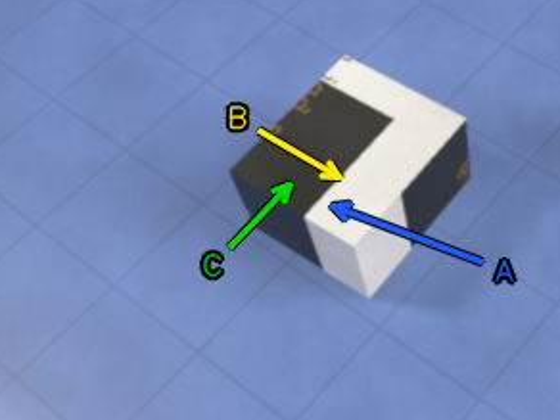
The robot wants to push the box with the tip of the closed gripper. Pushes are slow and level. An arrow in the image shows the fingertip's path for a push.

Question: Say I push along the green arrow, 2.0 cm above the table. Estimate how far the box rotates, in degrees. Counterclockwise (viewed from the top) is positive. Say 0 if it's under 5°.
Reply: -20
